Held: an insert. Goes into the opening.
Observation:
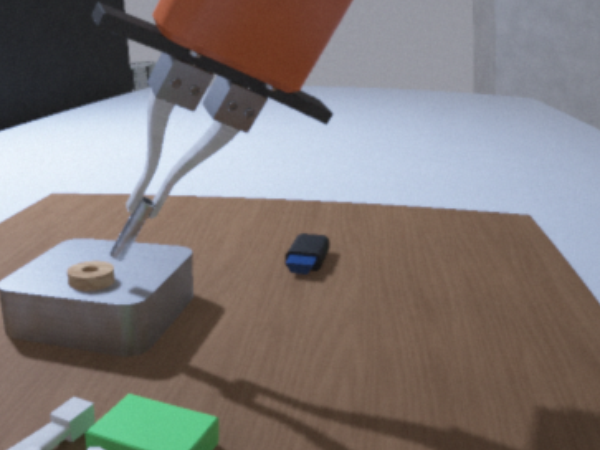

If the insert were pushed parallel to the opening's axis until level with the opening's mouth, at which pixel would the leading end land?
(117, 268)
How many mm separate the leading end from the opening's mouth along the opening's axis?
6.1 mm
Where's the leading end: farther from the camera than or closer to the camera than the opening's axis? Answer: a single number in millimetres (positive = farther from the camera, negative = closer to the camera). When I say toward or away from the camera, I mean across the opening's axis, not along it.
-2.7
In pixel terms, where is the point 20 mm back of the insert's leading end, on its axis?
(136, 220)
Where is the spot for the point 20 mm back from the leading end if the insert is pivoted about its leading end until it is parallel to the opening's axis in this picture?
(113, 212)
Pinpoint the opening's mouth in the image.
(90, 268)
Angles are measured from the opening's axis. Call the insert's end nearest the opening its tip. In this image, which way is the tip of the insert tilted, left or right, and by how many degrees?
Left, 28 degrees
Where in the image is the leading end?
(116, 255)
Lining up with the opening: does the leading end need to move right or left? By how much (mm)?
12.2 mm left
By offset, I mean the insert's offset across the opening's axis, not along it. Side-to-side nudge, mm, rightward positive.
-12.2 mm
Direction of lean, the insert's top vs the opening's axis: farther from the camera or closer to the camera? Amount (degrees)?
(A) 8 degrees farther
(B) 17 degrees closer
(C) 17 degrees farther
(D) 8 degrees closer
B
